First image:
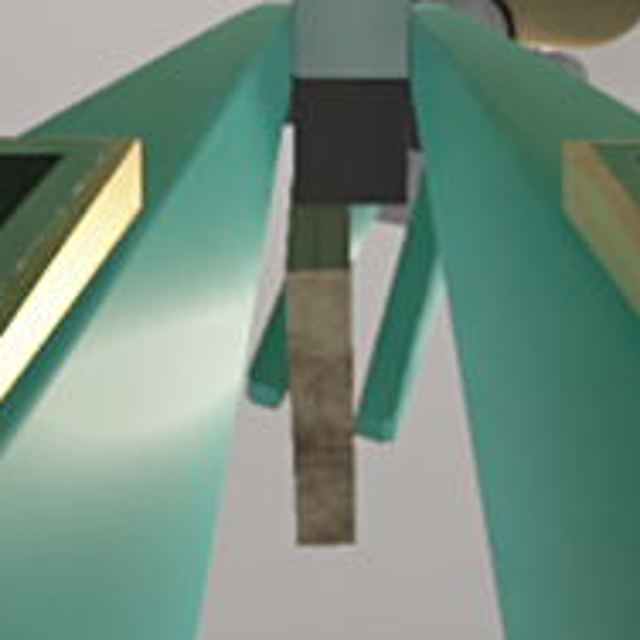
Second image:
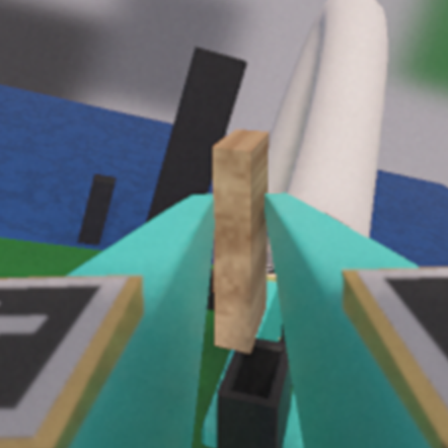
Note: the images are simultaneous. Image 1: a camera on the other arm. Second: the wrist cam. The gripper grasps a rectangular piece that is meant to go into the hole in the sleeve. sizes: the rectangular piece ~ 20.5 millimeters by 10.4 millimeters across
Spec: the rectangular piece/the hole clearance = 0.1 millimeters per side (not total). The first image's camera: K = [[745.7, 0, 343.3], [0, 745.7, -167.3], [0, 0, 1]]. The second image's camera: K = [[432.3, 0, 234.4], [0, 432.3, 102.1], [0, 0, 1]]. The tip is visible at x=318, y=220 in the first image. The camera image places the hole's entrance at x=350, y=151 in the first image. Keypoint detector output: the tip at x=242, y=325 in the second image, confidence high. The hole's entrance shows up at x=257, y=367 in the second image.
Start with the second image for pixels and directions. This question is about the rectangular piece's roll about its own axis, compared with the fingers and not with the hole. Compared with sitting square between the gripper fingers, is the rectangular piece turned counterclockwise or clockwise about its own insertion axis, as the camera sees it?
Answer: Clockwise
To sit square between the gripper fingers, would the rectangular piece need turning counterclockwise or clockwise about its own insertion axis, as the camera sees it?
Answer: Counterclockwise
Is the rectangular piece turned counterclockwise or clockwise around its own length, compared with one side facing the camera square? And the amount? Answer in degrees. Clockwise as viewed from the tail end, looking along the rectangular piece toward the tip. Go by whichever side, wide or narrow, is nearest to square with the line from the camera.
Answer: clockwise, 16°
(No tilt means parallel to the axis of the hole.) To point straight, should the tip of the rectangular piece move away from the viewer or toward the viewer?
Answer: toward
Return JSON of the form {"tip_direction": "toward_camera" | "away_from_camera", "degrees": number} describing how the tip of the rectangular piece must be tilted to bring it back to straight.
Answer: {"tip_direction": "toward_camera", "degrees": 6}
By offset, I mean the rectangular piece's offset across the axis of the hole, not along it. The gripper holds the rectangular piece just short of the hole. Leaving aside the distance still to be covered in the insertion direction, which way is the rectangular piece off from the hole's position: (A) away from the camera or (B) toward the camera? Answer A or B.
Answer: A
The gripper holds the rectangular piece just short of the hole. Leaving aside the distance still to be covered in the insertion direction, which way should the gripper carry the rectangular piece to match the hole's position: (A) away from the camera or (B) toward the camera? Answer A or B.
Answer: B
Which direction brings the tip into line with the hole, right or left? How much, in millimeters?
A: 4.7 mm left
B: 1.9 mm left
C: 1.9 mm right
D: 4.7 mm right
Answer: D
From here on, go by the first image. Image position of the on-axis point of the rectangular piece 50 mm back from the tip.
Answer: x=325, y=445
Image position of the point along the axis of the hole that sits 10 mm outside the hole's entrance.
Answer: x=350, y=206
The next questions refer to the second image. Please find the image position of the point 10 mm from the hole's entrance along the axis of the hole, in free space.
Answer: x=257, y=335
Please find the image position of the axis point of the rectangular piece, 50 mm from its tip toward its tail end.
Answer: x=242, y=169
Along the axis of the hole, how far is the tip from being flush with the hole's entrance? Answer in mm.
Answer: 11.0 mm
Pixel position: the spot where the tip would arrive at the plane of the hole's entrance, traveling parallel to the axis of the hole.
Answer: x=242, y=359
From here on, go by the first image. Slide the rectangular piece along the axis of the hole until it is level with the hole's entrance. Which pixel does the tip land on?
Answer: x=318, y=159
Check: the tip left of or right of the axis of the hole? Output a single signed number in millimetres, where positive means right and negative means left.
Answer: -5.4
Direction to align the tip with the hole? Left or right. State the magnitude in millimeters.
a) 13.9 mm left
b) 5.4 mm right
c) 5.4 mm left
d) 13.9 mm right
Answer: b
